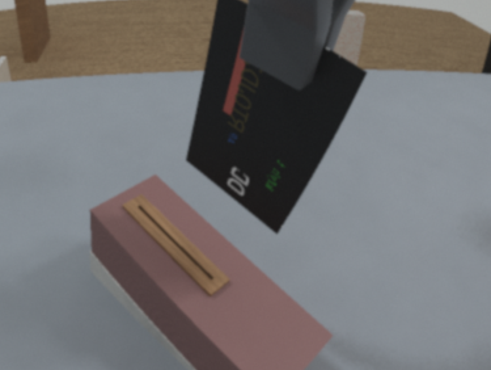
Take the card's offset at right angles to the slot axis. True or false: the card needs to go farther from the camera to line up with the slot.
False
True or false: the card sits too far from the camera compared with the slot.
True
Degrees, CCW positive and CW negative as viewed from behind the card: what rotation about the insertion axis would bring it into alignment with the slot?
-5°
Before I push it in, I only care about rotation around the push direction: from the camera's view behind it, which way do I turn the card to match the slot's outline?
Clockwise
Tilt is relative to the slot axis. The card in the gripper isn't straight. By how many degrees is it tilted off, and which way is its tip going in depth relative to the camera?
6°, tip away from the camera
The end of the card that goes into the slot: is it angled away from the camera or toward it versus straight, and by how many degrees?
Away from the camera, 6°
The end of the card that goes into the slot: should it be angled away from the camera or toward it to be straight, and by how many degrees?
Toward the camera, 6°
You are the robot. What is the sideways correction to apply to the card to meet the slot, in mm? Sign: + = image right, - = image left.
-19.4 mm
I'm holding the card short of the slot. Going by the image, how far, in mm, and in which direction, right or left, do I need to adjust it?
19.4 mm, left
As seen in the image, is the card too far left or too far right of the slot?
Too far right
